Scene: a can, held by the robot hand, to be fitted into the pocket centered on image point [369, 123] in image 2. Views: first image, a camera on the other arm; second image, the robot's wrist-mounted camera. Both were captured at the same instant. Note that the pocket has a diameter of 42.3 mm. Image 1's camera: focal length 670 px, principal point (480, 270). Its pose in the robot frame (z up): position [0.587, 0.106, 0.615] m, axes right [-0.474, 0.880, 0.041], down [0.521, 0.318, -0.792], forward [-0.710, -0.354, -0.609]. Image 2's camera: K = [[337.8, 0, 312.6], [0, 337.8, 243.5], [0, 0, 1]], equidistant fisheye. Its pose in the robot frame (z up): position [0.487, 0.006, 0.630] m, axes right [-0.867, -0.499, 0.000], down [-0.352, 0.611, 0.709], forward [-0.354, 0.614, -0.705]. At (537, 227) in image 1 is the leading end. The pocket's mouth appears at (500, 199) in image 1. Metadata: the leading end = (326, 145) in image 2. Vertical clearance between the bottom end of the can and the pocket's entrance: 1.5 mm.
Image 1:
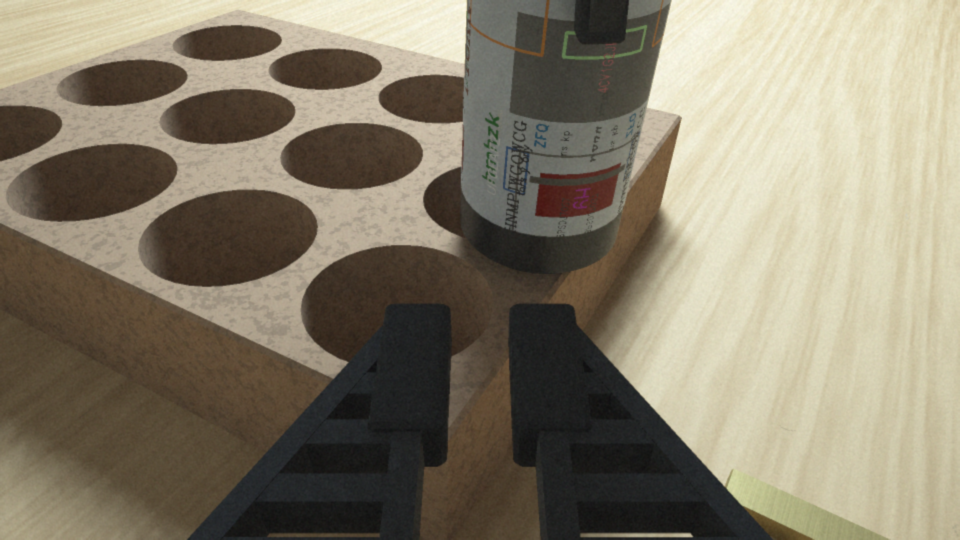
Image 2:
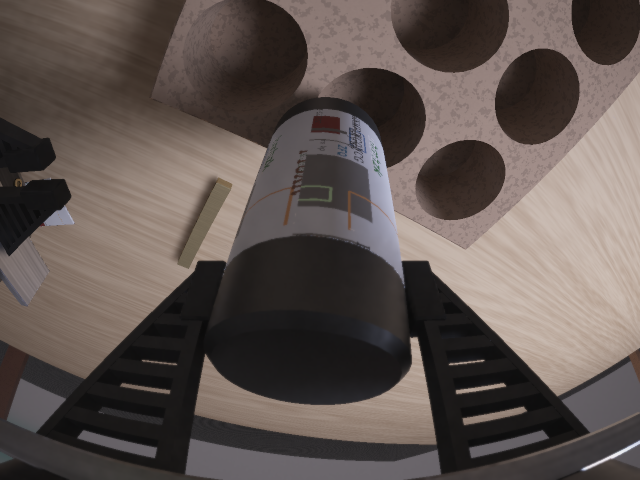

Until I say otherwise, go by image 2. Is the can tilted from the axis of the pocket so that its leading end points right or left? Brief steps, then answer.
Leading end at (326, 145)
50 mm back along its center line: (318, 240)
If it were straight, that would be at (333, 241)
The difference has a component of 14.5 px left
At about 3.93 px/mm, that's 14.5 / 3.93 = 3.7 mm
Its rear end leans asin(3.7 / 50) = 4° that way, so its leading end points right
Answer: right
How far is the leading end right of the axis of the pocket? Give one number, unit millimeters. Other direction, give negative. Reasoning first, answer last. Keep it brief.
Leading end at (326, 145), pocket at (369, 123)
Gap along the axis ≈ 1.5 mm
Pushed straight in, it lands at (326, 143)
Its miss has a component of 46.1 px left
Scale that way ≈ 2.73 px/mm
Offset = 46.1 / 2.73 = 16.9 mm
Answer: -16.9
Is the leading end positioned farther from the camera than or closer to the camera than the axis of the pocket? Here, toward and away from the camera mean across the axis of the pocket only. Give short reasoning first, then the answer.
Image 2: leading end at (326, 145), pocket at (369, 123)
Image 1: leading end at (537, 227), pocket at (500, 199)
Let g be the gap along the axis, d the offset away from image 2's camera, and s the offset to the right in image 2
s ≈ -16.9 mm
In image 2 it looks 2.9 mm out along the axis: 0.44 g + 0.89 d + 0.14 s = 2.9
In image 1 it looks -6.3 mm out along the axis: 0.85 g + 0.16 d + 0.5 s = -6.3
Solving: g = 1.6 mm, d = 5.1 mm
Answer: farther
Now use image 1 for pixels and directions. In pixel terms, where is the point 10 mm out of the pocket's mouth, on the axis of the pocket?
(502, 167)
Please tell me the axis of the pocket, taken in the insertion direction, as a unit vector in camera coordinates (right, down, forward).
[-0.04, 0.79, 0.61]
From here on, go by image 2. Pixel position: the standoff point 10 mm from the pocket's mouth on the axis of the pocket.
(373, 135)
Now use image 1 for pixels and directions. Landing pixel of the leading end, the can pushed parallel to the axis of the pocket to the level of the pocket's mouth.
(537, 231)
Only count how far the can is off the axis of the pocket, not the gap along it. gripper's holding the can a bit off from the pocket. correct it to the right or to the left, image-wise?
to the left
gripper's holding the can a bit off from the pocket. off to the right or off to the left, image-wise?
to the right
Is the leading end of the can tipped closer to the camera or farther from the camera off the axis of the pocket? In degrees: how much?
4° farther
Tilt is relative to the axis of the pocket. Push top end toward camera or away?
away
